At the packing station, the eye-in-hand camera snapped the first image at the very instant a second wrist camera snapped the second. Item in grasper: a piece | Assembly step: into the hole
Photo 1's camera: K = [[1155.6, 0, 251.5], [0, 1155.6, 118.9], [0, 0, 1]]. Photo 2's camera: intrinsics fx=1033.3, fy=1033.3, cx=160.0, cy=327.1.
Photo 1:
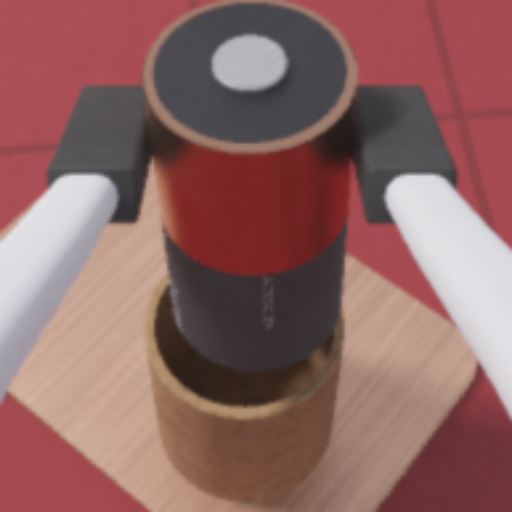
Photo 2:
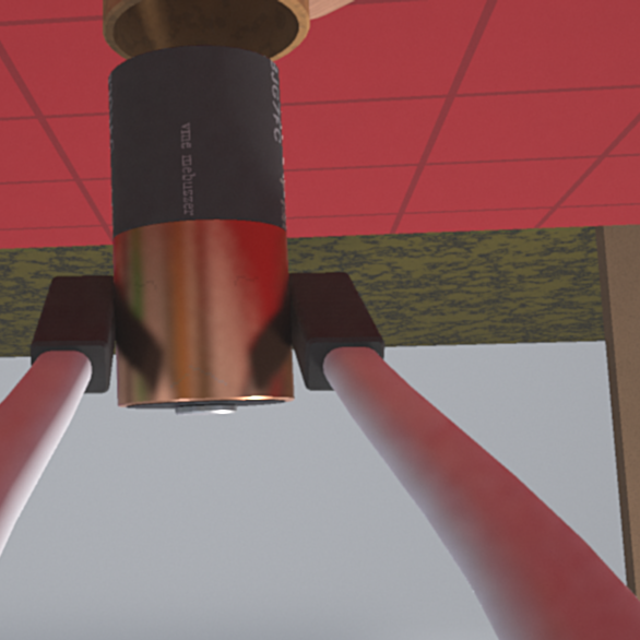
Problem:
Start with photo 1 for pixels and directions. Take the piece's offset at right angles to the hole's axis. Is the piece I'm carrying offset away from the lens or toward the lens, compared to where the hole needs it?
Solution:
It's offset away from the lens.
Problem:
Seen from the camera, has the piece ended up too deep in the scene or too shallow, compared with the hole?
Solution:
Too deep
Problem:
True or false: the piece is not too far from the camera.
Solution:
False
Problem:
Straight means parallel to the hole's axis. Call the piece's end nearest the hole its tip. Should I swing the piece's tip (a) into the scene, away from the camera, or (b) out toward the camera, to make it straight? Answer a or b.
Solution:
a
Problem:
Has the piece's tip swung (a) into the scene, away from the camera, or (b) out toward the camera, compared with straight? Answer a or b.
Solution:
b
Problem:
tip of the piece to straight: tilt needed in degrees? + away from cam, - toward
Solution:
+4°
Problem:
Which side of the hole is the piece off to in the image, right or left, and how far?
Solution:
Right, 2.0 mm
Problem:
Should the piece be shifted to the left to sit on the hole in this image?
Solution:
Yes
